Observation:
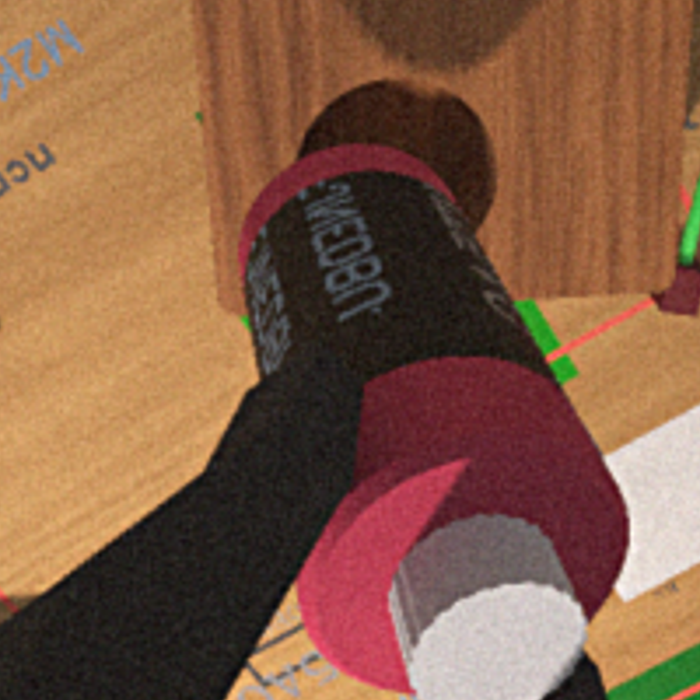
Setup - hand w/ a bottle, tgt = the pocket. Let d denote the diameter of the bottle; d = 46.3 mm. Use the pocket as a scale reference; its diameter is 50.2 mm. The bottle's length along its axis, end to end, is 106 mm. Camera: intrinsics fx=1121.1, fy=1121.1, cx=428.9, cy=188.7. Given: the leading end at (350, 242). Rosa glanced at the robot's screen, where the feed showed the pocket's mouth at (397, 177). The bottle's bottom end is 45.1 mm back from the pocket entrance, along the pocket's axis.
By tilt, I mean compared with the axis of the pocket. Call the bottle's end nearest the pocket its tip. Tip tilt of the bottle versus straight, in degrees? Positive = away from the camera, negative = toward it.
-8°

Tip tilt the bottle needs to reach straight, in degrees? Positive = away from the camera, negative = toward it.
+8°

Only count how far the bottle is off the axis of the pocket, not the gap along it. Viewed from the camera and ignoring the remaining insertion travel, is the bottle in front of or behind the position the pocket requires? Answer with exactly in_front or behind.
in_front

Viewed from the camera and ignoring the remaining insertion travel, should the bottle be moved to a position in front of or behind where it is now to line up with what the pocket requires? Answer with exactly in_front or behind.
behind

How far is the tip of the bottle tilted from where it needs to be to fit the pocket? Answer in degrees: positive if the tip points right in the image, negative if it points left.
-8°

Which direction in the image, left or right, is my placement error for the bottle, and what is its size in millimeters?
Left, 12.3 mm
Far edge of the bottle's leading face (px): (360, 327)
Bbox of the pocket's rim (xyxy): [294, 78, 497, 270]
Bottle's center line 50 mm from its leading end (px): (402, 385)
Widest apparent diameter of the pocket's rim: 204 px
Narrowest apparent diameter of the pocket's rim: 191 px
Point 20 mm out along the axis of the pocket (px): (402, 206)
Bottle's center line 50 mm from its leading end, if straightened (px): (357, 358)
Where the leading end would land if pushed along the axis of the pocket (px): (345, 172)
